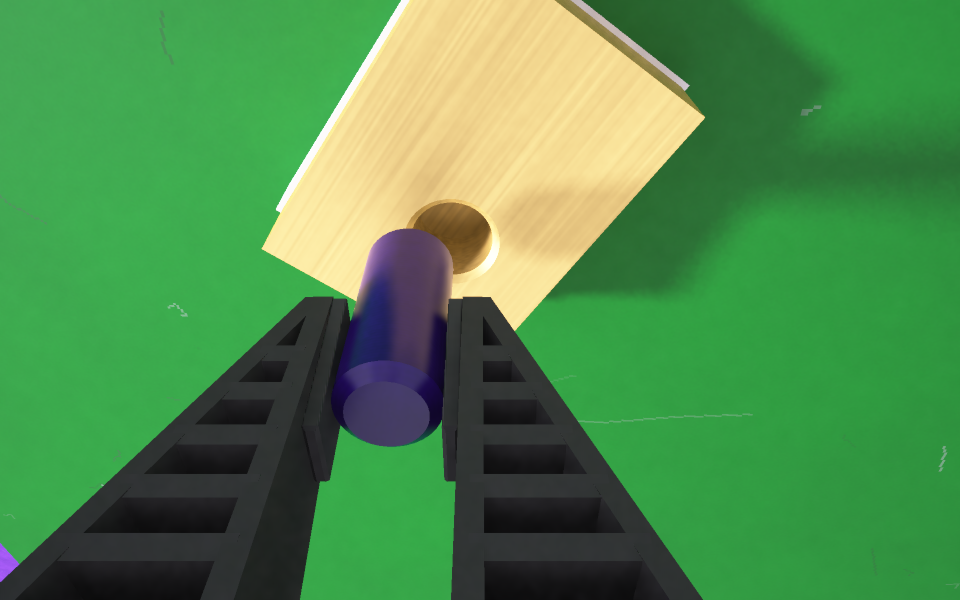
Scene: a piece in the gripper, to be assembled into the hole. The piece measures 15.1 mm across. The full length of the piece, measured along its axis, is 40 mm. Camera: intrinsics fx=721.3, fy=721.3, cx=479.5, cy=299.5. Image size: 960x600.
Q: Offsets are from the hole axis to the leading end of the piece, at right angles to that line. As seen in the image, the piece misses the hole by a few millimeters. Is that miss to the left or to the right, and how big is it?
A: To the left, 7.0 mm
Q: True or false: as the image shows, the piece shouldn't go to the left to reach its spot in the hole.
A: True
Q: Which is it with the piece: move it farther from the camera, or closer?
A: Move it farther from the camera, 1.3 mm.
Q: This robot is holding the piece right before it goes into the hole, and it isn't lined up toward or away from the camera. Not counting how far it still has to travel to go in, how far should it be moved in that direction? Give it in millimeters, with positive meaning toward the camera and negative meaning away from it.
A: -1.3 mm
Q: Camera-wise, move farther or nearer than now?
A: Farther
